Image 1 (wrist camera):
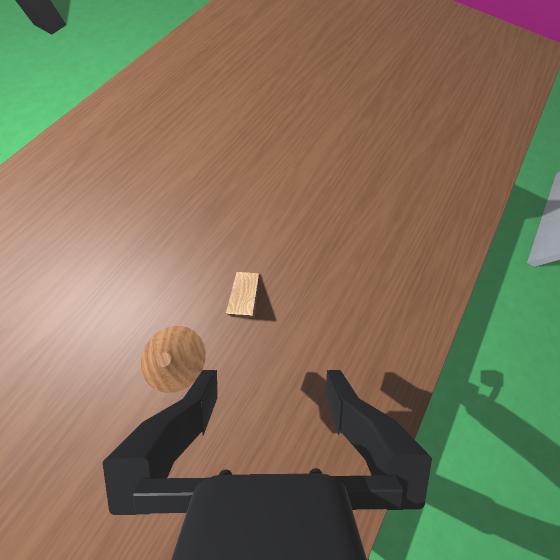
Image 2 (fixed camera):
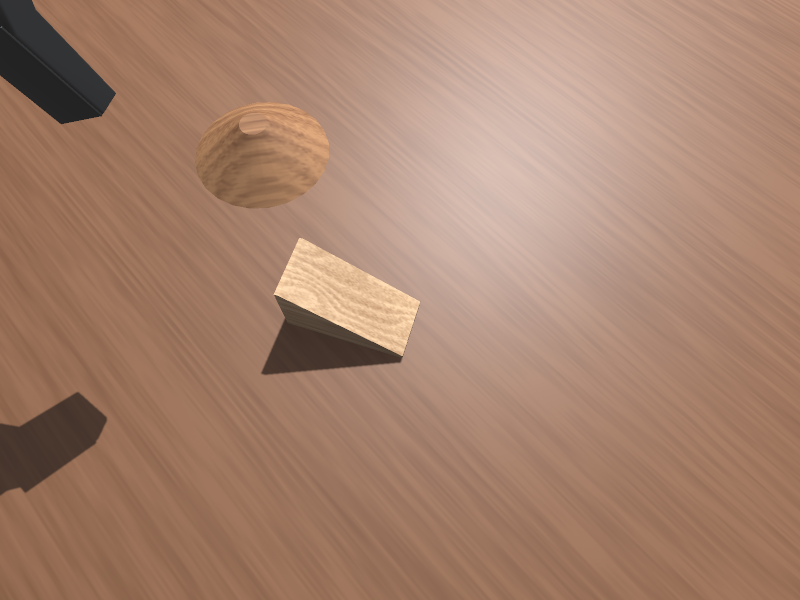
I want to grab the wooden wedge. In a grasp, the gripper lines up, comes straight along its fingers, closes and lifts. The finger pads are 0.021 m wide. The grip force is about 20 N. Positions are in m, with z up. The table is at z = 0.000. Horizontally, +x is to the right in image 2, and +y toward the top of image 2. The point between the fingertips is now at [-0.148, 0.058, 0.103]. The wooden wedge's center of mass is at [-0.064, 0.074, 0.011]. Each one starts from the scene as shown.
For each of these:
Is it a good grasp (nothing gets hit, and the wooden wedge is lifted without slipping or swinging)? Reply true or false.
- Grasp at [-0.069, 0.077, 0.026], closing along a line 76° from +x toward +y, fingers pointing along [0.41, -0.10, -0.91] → true
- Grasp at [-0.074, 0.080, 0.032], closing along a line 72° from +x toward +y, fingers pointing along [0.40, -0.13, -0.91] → true
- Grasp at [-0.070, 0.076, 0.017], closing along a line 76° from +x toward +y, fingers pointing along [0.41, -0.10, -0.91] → true
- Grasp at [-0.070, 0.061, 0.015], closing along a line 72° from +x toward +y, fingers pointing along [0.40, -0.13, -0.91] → true
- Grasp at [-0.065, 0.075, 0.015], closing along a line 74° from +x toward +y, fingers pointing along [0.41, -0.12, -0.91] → true
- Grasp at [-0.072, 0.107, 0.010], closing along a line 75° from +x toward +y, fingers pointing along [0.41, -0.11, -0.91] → false
